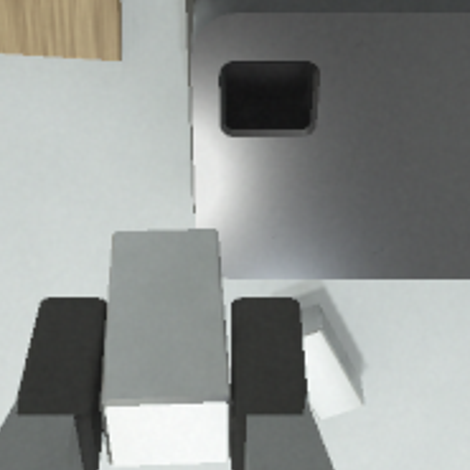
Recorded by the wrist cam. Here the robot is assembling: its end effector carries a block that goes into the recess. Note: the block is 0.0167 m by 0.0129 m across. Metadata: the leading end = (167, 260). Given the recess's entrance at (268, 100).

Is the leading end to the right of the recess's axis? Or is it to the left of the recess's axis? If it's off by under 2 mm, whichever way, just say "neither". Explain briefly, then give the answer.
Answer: Leading end at (167, 260), recess at (268, 100)
Gap along the axis ≈ 59.5 mm
Pushed straight in, it lands at (181, 90)
Its miss has a component of 87.3 px to the left
Scale that way ≈ 4.72 px/mm
Offset = 87.3 / 4.72 = 18.5 mm
Final answer: left
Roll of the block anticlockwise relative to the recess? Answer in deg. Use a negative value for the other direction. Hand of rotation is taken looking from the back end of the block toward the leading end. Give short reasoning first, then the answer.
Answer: Across its leading end, its midline runs from (119, 262) to (214, 259)
Matched to the recess, that would run from (119, 262) to (214, 259)
So it's rolled about 0°
Final answer: 0
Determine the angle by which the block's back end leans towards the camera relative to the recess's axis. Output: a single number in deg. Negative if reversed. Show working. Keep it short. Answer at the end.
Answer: Leading end at (167, 260)
30 mm back along its center line: (168, 392)
If it were straight, that would be at (155, 392)
The difference has a component of 0.6 px nearer to the camera
At about 5.11 px/mm, that's 0.6 / 5.11 = 0.1 mm
Its back end leans asin(0.1 / 30) = 0° that way
Final answer: 0
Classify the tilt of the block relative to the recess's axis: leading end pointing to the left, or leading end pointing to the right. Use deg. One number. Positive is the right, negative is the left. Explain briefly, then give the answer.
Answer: Leading end at (167, 260)
30 mm back along its center line: (168, 392)
If it were straight, that would be at (155, 392)
The difference has a component of 12.1 px to the right
At about 7.28 px/mm, that's 12.1 / 7.28 = 1.7 mm
Its back end leans asin(1.7 / 30) = 3° that way, so its leading end points to the left
Final answer: -3
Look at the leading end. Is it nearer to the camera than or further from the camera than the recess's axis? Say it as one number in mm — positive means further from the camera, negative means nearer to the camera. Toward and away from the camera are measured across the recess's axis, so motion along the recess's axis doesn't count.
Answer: -2.0
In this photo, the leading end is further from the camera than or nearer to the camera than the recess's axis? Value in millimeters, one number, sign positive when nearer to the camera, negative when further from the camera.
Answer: +2.0
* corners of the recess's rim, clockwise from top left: (224, 66), (315, 66), (310, 132), (224, 132)
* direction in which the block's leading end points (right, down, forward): [-0.06, -0.69, 0.72]
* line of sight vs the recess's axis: 27°
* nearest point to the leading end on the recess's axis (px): (280, 271)
